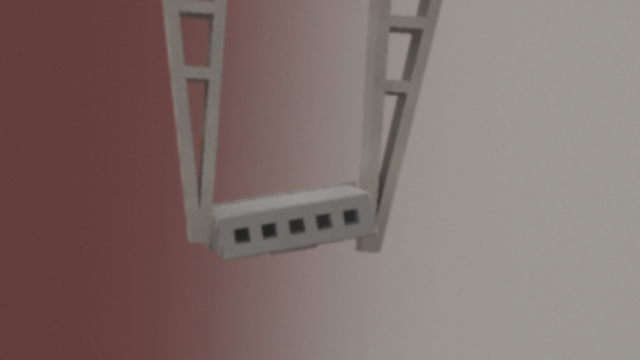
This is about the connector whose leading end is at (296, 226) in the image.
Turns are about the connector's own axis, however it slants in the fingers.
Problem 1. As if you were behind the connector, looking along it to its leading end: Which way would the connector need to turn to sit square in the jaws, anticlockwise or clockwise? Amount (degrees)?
Anticlockwise, 13°
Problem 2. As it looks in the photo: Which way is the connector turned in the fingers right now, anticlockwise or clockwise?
Anticlockwise
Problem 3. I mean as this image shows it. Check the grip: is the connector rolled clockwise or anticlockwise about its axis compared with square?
Anticlockwise
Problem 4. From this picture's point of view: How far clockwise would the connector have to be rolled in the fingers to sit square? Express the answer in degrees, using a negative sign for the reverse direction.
13
